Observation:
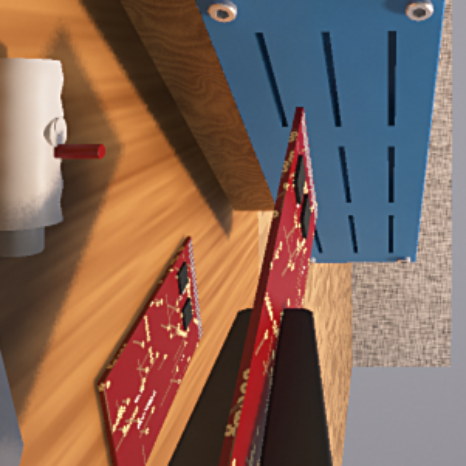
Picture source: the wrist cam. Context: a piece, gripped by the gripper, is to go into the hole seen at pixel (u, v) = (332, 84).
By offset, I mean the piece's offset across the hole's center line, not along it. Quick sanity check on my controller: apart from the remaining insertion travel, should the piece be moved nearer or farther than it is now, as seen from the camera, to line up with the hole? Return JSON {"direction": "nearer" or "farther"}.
{"direction": "nearer"}

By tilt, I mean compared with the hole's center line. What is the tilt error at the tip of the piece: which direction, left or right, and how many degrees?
Right, 5°

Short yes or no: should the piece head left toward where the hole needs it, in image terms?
No

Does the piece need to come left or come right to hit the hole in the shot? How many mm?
Right, 4.7 mm

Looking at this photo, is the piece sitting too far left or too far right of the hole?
It's sitting too far left.

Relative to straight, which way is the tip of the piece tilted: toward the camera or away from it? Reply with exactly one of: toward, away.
away
